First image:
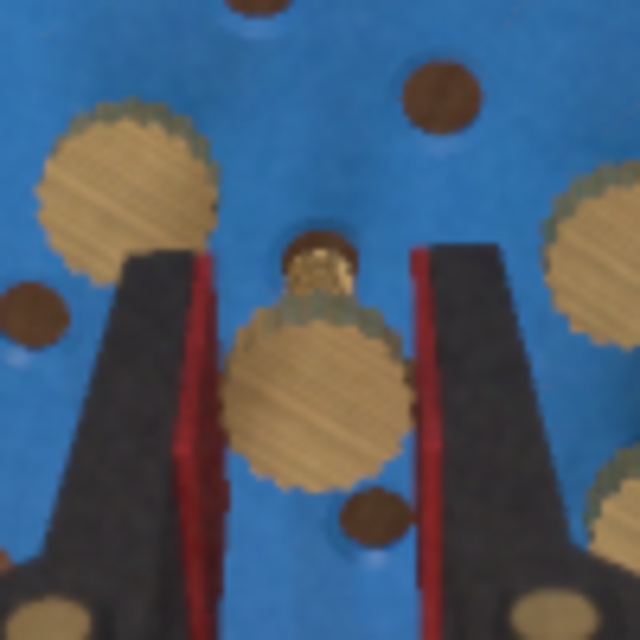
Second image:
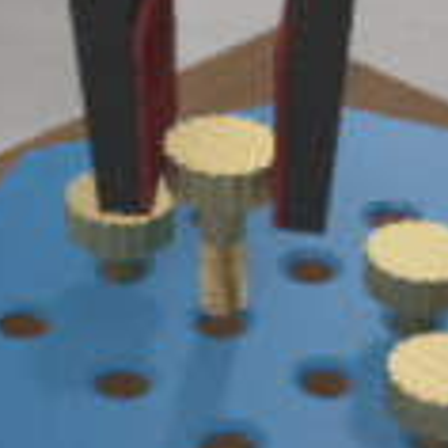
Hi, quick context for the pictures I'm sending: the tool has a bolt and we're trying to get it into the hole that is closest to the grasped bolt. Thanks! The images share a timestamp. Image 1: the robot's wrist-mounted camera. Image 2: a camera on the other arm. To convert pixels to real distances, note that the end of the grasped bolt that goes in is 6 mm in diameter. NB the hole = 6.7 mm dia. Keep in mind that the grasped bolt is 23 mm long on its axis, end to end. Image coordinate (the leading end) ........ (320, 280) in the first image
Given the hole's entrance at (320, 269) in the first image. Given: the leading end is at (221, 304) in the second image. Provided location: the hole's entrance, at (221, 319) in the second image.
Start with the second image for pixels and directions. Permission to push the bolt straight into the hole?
Yes. It's lined up and straight, so push it straight in.
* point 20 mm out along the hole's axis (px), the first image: (317, 374)
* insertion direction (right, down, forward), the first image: [0.01, -0.42, 0.91]
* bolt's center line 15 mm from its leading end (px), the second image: (222, 203)
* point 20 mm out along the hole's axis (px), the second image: (222, 185)
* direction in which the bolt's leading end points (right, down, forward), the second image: [-0.09, 0.74, 0.67]
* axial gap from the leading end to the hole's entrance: 2.5 mm
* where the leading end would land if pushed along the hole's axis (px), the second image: (221, 319)
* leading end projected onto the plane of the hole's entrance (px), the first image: (320, 268)
